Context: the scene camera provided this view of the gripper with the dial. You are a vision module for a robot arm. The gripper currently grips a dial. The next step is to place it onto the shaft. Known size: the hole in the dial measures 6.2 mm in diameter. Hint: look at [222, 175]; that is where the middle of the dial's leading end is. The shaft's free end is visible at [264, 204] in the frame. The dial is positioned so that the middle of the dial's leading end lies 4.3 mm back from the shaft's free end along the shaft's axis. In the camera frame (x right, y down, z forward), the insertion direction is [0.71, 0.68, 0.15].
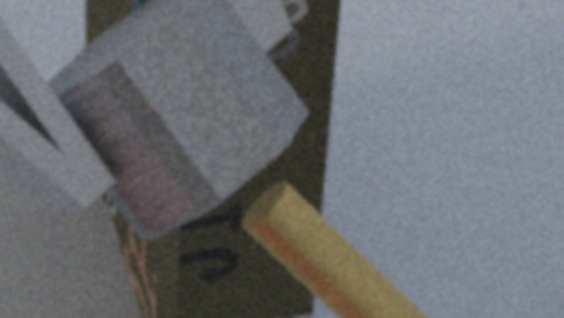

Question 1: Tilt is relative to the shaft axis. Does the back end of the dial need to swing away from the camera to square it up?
No
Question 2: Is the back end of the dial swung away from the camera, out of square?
Yes
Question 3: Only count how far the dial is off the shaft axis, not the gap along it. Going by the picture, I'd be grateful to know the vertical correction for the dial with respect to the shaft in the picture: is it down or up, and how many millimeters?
Up, 0.7 mm
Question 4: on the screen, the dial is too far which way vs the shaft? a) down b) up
a
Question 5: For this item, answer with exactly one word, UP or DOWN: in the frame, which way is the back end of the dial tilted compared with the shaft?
UP
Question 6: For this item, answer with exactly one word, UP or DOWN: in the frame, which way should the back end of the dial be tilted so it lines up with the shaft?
DOWN
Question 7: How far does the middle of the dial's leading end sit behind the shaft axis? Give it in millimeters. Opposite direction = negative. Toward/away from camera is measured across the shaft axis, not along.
1.8
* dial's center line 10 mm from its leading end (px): [159, 91]
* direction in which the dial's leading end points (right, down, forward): [0.60, 0.80, 0.07]
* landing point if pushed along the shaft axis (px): [255, 206]
